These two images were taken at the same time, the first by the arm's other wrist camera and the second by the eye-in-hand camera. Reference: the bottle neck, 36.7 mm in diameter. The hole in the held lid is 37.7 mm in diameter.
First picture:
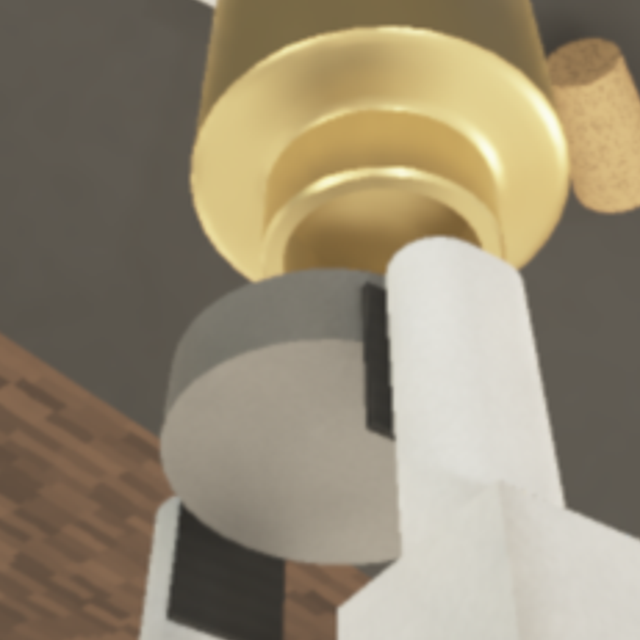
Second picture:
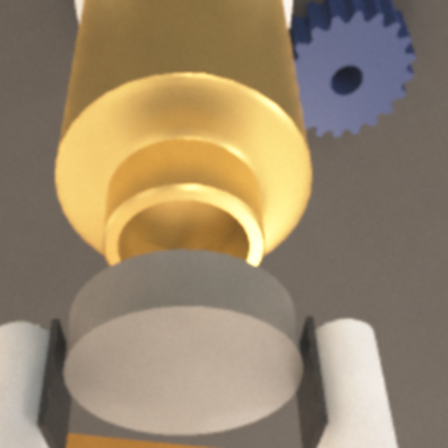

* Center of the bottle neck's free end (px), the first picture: (382, 265)
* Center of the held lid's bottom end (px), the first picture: (333, 387)
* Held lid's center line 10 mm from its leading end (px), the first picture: (332, 449)
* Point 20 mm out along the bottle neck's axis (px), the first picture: (387, 366)
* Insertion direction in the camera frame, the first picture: [0.06, -0.60, 0.80]
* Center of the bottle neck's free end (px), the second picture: (184, 251)
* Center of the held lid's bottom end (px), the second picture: (182, 328)
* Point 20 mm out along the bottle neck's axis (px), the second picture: (184, 322)
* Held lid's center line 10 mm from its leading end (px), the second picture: (183, 372)
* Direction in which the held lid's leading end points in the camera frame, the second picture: [-0.02, -0.84, 0.54]
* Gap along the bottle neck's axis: 27.7 mm
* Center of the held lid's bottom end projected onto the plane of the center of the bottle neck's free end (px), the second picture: (182, 222)
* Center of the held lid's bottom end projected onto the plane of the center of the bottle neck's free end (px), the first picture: (332, 242)

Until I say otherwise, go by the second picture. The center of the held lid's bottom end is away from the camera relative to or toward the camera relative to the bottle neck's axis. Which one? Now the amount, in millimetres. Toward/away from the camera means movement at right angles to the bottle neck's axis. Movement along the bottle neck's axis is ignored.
Toward, 8.8 mm

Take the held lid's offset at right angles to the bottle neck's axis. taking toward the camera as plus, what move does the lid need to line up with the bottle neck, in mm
-8.8 mm

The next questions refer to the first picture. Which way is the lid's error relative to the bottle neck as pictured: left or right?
Left

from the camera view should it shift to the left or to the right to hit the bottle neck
to the right
